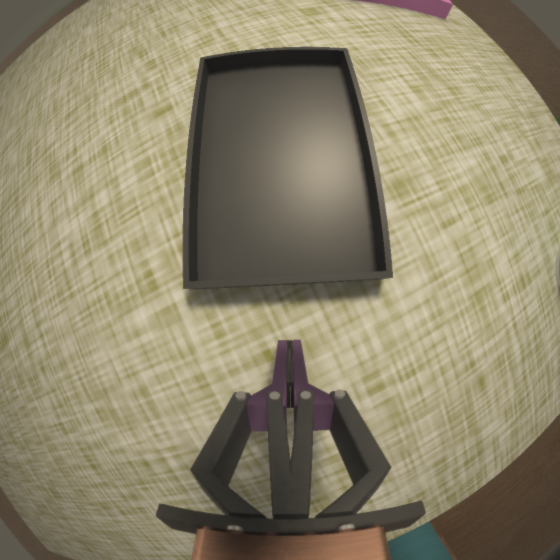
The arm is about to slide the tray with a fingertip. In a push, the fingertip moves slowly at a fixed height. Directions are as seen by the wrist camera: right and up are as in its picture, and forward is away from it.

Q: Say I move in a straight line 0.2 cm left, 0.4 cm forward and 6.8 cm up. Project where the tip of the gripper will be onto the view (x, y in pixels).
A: [286, 240]

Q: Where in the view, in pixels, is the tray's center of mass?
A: [280, 144]

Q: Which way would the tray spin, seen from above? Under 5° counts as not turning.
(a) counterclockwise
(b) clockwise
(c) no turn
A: c
